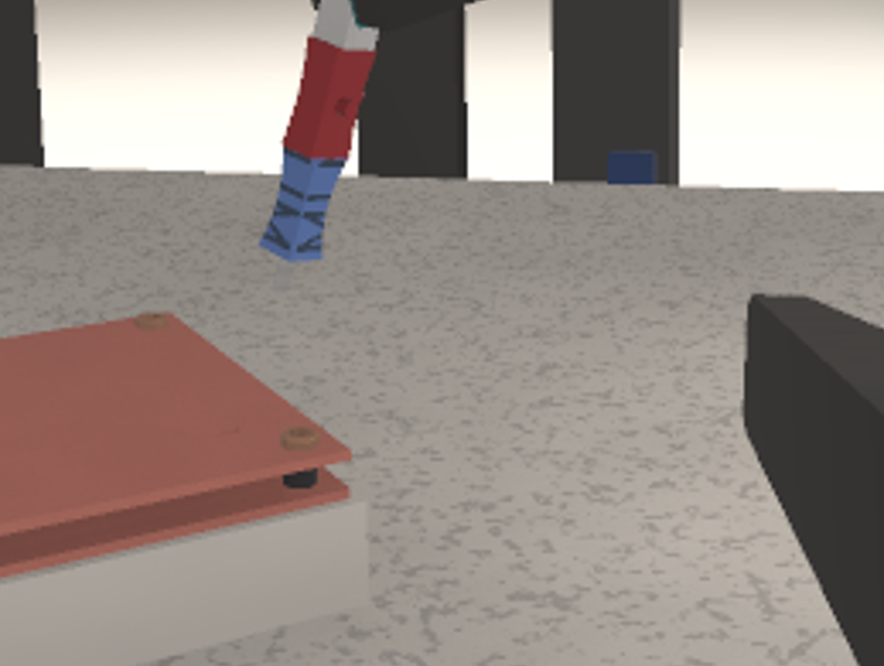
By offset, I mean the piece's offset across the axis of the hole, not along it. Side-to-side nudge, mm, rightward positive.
-7.7 mm
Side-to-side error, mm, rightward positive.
7.7 mm
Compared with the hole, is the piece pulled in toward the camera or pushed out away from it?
Pushed out
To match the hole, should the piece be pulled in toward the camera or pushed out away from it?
Pulled in
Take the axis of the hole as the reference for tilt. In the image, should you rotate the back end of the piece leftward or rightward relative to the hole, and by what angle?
Leftward, 14°
